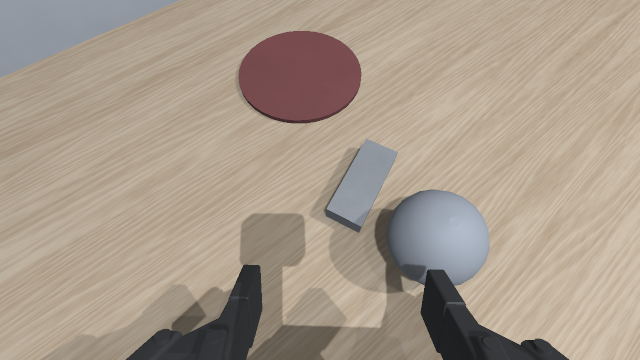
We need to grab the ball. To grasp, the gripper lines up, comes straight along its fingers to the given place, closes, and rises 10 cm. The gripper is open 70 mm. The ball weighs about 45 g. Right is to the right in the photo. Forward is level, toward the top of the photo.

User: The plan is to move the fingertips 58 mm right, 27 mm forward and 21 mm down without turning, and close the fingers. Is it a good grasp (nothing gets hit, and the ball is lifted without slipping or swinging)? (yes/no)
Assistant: yes
